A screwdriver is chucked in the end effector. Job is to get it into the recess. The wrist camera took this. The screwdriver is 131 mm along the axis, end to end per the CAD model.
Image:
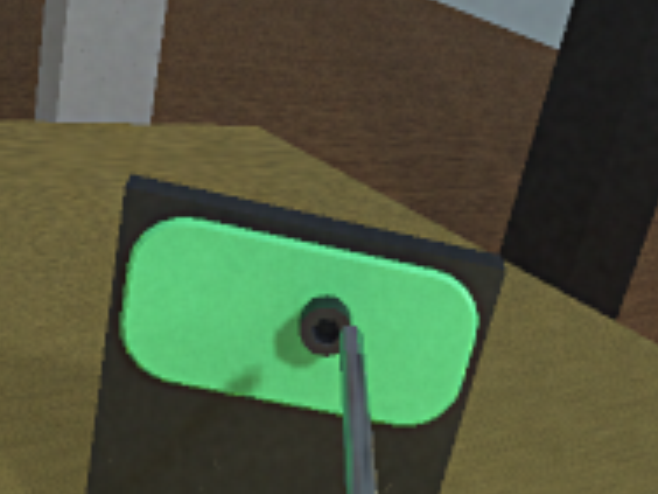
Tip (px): (350, 334)
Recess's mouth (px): (326, 332)
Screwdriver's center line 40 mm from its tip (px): (360, 470)
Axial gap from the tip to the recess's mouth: 13 mm
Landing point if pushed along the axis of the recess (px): (348, 301)
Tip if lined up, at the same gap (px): (326, 367)

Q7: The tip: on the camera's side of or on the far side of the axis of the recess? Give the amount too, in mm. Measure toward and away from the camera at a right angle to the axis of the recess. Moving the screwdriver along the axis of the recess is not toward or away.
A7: Camera's side, 5 mm

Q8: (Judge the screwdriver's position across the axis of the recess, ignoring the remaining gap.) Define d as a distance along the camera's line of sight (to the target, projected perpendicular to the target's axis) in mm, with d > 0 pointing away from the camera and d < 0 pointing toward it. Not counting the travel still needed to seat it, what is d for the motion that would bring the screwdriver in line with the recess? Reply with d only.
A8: 5

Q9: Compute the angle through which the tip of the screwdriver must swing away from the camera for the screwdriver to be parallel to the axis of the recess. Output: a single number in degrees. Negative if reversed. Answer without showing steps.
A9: 0

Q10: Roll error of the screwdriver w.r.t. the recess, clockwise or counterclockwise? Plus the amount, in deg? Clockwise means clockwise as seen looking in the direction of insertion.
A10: Can't tell exactly from this view: probably between 16° clockwise and 23° counterclockwise. A closer look or another angle would help.

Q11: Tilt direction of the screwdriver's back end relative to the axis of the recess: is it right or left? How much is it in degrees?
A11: 0°
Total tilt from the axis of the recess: 0°
